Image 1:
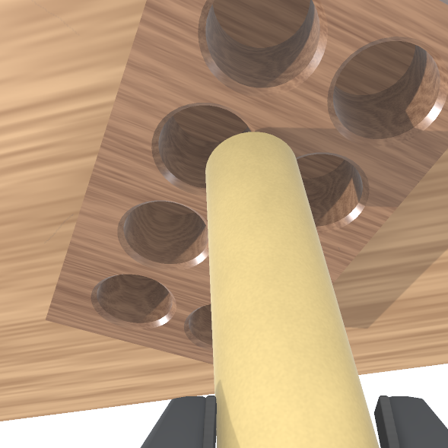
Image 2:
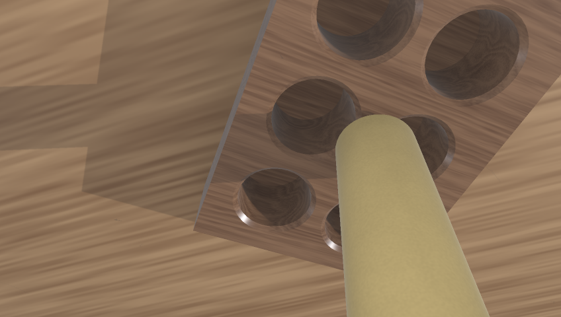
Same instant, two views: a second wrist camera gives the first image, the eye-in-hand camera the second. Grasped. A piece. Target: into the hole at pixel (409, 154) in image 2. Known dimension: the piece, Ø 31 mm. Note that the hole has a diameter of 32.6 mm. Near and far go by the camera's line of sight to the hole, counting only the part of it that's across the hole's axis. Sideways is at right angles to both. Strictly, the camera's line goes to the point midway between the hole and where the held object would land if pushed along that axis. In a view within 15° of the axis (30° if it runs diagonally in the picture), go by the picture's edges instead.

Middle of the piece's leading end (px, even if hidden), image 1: x=251, y=169
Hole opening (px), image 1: x=206, y=152
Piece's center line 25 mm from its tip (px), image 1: x=258, y=215
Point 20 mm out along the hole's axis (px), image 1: x=202, y=188
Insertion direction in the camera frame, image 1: [0.00, -0.67, 0.75]
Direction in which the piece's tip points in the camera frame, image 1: [-0.09, -0.66, 0.75]
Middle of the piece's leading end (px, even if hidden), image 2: x=374, y=147
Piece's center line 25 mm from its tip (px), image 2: x=383, y=185
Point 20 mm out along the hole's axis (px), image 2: x=425, y=184
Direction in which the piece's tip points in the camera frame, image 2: [0.08, -0.55, 0.83]
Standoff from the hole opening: 1 mm
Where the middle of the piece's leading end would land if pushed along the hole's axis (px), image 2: x=373, y=145
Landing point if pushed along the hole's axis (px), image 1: x=251, y=166
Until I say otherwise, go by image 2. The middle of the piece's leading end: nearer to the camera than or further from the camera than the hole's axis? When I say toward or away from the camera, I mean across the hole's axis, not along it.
Nearer
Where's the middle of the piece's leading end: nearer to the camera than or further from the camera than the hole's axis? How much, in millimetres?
11 mm nearer
